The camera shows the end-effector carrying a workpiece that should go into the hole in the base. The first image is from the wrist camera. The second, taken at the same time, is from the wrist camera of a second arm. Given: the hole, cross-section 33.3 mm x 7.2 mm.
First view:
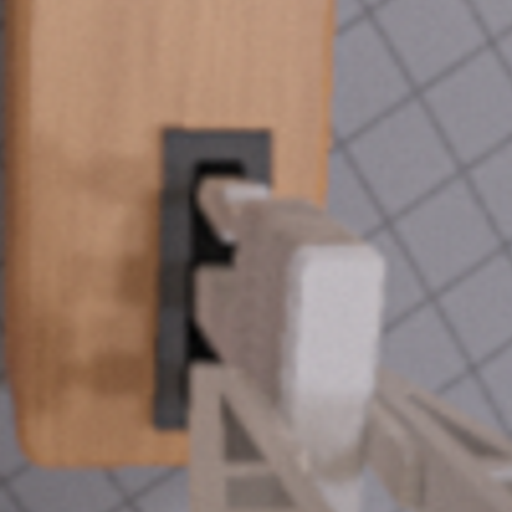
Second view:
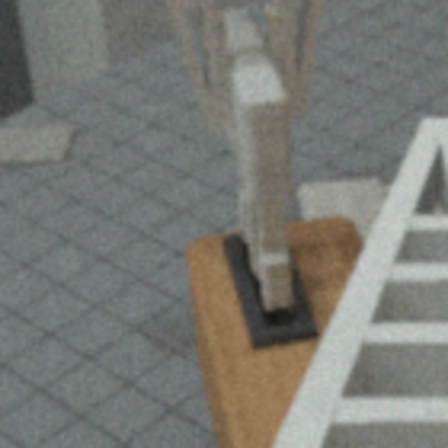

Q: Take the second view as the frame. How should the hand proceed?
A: It's lined up and straight, so push it straight in.
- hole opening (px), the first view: (214, 285)
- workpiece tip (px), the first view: (218, 291)
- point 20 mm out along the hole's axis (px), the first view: (247, 330)
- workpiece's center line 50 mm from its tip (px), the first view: (321, 434)
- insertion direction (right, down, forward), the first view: [0.00, -0.34, 0.94]
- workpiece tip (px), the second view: (266, 268)
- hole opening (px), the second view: (267, 280)
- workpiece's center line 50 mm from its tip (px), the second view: (250, 64)
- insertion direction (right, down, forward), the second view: [0.03, 0.86, 0.51]
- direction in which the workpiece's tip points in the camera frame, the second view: [0.03, 0.86, 0.51]
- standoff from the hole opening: 3.0 mm
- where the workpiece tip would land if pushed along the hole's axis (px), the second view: (267, 280)
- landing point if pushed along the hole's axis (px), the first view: (214, 285)
